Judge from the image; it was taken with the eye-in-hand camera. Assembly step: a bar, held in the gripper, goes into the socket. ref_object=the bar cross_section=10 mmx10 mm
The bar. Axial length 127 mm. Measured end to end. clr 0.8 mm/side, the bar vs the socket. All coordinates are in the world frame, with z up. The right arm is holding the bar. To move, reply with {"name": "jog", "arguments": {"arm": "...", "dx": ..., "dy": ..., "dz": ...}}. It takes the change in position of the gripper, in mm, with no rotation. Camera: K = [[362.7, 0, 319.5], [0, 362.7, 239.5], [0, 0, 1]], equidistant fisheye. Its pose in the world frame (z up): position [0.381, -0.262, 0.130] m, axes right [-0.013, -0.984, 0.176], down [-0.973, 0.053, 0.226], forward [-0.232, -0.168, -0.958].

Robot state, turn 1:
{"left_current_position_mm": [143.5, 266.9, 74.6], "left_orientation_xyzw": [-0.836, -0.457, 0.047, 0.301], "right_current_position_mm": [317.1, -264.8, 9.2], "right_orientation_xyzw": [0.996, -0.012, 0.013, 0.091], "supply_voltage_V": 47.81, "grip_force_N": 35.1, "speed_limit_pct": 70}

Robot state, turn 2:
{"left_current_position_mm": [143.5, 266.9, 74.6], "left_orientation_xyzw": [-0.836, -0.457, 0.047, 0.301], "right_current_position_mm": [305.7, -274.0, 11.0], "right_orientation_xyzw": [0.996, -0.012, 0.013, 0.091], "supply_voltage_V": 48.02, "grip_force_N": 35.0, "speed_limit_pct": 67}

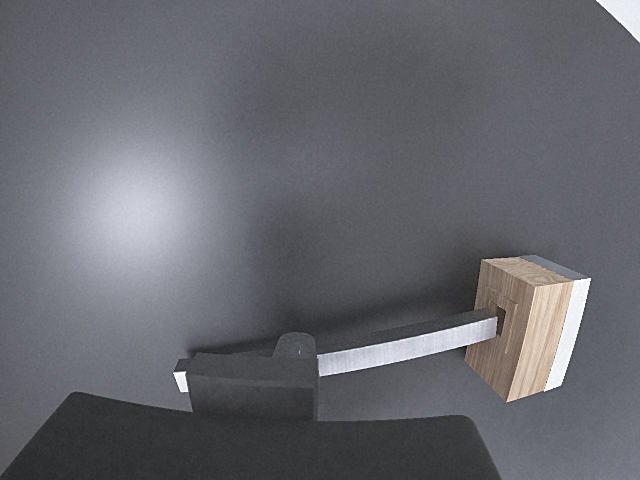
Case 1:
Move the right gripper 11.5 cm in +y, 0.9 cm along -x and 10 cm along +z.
{"name": "jog", "arguments": {"arm": "right", "dx": -9.0, "dy": 115.0, "dz": 100.0}}
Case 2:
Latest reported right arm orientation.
[0.996, -0.012, 0.013, 0.091]
